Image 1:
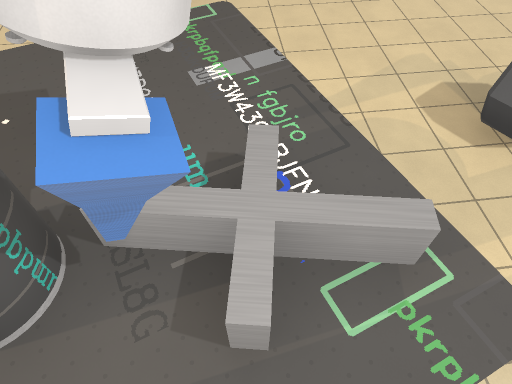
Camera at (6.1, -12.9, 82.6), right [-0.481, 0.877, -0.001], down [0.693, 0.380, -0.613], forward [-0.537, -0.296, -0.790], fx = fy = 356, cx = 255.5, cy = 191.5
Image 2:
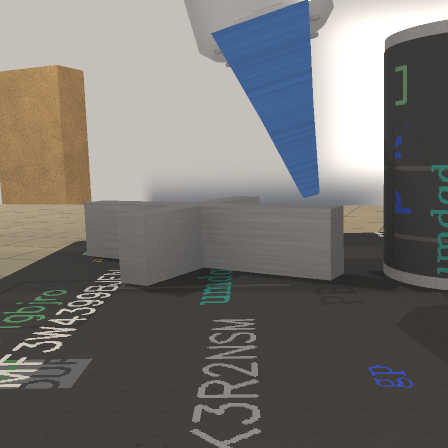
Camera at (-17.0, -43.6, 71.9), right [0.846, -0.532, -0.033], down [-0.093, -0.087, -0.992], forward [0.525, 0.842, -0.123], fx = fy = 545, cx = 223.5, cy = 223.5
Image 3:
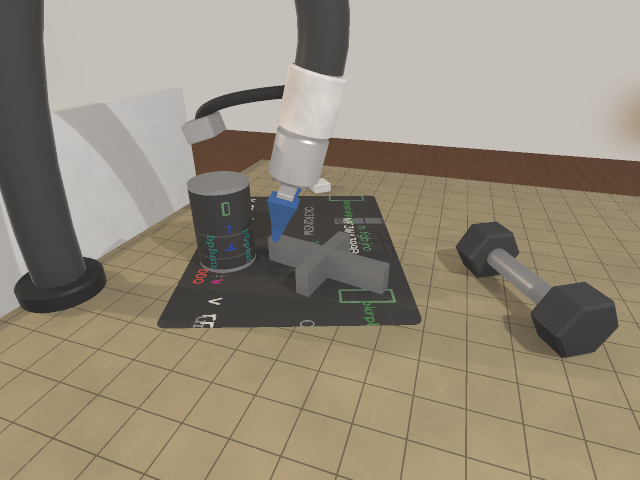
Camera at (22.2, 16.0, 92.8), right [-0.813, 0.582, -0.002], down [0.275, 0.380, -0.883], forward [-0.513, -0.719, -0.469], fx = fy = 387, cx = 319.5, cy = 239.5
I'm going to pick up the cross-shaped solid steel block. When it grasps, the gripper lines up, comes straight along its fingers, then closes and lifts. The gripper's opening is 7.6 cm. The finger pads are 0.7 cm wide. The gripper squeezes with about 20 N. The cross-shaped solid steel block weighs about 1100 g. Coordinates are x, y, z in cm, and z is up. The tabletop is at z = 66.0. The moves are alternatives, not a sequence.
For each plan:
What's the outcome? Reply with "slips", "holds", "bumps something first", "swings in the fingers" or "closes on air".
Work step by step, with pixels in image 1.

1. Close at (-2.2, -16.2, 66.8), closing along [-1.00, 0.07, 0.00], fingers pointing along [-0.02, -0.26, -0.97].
Open fingertips: (233, 309) and (312, 195)
Their height above the table: 0.8 cm
Way in: a finger hits the cross-shaped solid steel block at (250, 299).
Answer: bumps something first

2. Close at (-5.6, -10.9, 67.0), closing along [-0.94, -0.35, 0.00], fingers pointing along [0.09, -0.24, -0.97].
Open fingertips: (409, 310) and (394, 179)
Their height above the table: 1.0 cm
Way in: clear.
The fingers overlap it by 2.4 cm from their tips.
Width at the pads: 1.7 cm
Once gripped, the pads press on it head-on.
Weight: about 1100 g
Center of mass: (257, 224)
That's more twist than the pads can resist.
Answer: swings in the fingers
